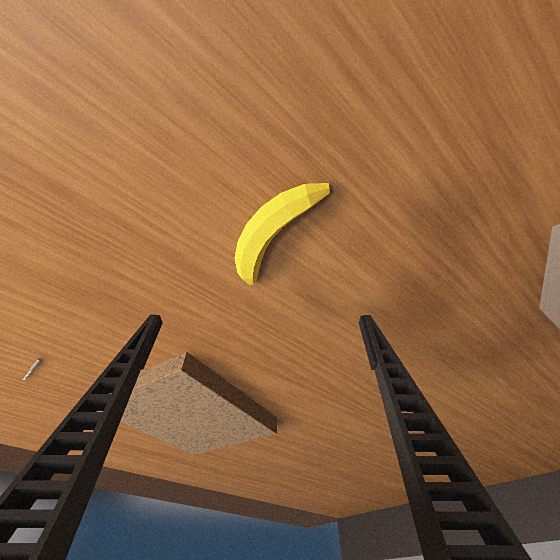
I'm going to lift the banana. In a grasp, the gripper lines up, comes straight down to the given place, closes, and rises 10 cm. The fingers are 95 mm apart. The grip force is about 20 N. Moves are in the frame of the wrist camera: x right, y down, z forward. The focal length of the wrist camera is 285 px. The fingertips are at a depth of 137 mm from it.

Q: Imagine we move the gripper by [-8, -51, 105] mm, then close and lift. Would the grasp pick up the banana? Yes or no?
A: No
